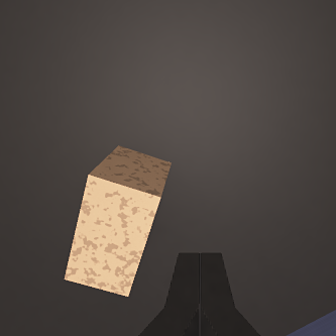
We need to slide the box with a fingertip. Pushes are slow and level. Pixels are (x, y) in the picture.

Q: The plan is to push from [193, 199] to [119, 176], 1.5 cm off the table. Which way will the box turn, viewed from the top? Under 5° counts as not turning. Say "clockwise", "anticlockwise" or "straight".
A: anticlockwise
